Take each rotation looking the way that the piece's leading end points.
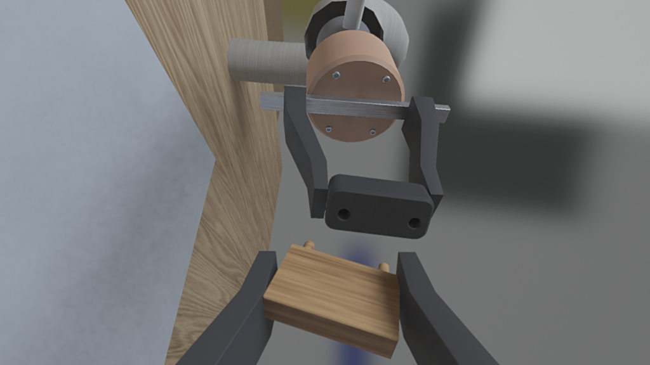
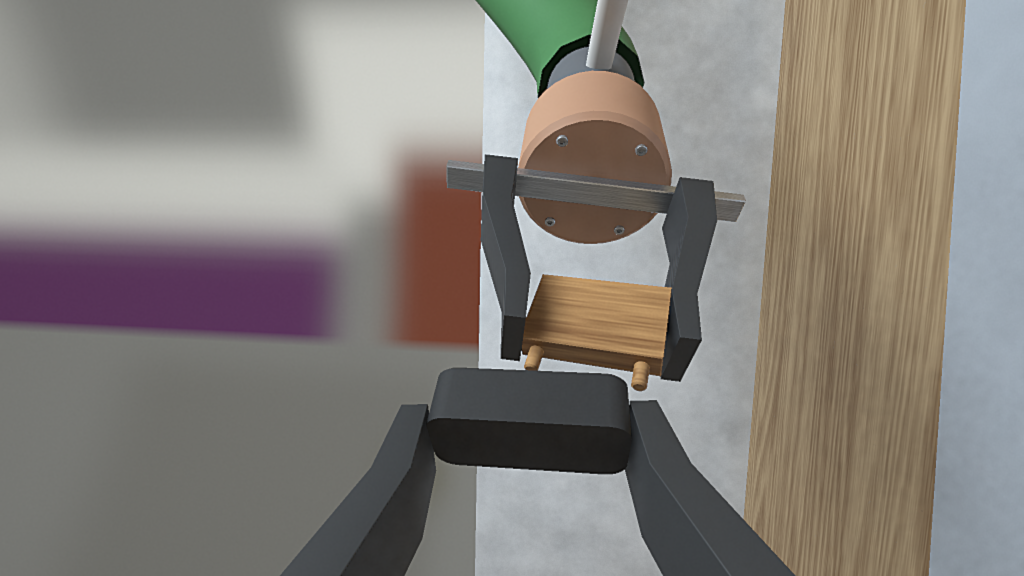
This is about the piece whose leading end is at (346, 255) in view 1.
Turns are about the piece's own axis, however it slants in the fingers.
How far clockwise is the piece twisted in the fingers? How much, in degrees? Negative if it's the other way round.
11.8

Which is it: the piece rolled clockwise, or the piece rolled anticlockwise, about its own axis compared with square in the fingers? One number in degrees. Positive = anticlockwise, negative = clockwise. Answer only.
-11.8
